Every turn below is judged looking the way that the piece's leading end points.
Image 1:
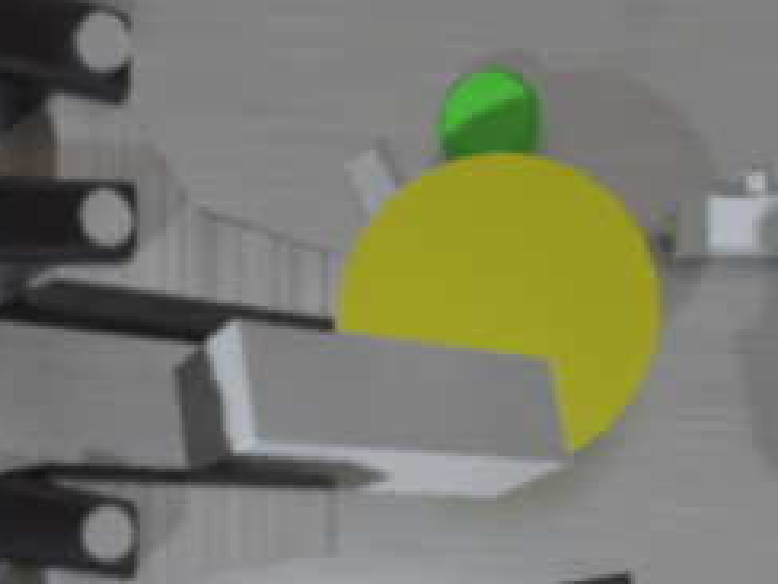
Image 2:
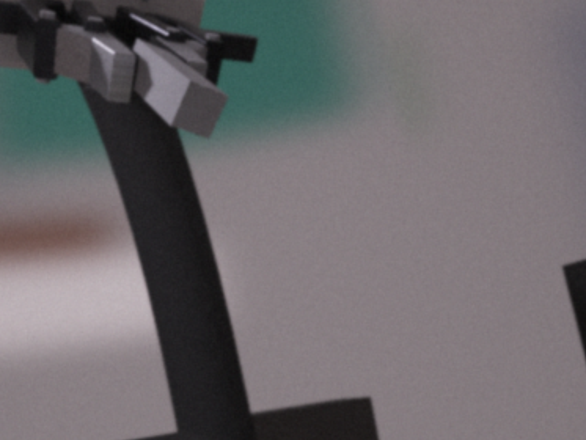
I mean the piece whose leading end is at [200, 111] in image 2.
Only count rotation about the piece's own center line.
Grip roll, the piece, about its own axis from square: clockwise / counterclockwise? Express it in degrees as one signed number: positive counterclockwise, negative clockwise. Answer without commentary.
14
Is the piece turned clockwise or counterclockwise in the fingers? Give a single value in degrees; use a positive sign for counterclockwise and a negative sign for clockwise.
14
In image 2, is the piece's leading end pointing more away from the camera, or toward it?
Toward
